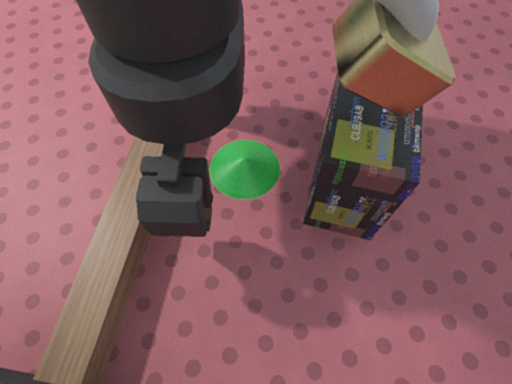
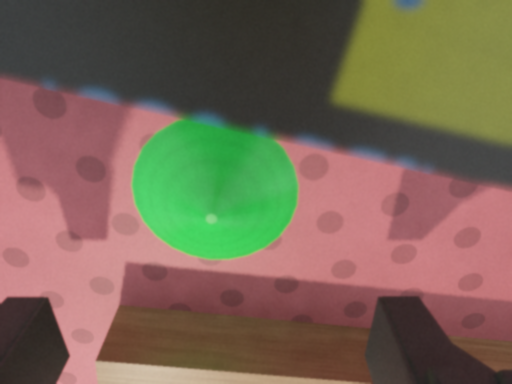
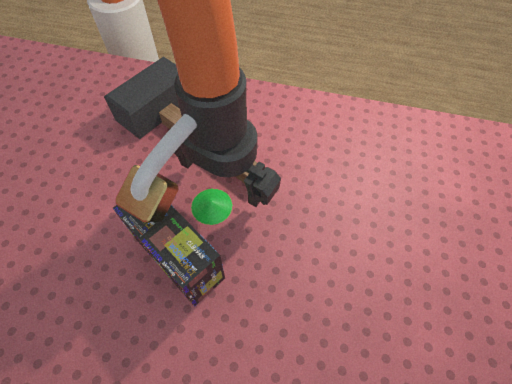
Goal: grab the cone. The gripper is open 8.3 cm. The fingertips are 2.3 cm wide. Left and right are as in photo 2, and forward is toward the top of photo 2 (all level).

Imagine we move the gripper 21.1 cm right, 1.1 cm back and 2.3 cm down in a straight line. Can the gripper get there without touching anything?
No
